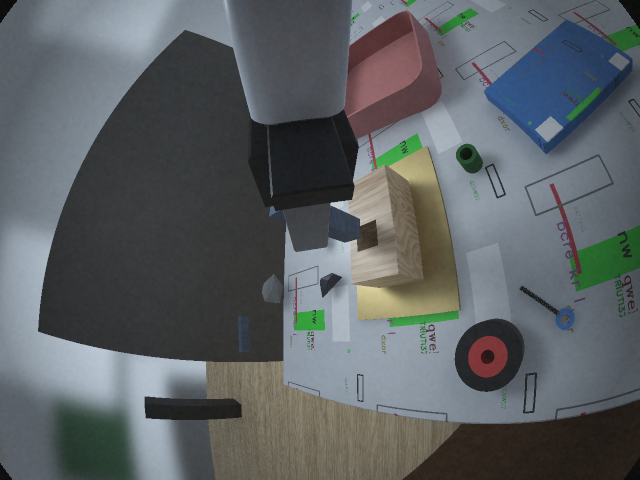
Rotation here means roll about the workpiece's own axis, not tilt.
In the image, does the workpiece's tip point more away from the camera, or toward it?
away

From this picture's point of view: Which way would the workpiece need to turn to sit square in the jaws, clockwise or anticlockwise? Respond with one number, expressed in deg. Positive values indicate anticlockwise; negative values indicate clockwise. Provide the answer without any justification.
12

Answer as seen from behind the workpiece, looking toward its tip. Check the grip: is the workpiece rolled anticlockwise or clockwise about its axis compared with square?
clockwise

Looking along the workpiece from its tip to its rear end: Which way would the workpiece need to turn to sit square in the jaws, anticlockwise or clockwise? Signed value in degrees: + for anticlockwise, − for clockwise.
-12
